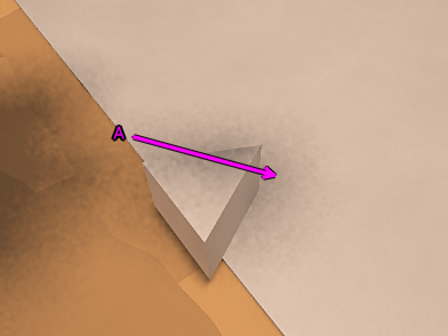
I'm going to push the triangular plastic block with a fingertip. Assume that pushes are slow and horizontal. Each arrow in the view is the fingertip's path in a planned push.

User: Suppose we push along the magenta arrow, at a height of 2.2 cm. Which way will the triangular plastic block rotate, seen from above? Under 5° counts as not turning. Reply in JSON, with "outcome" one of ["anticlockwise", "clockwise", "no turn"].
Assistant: {"outcome": "clockwise"}
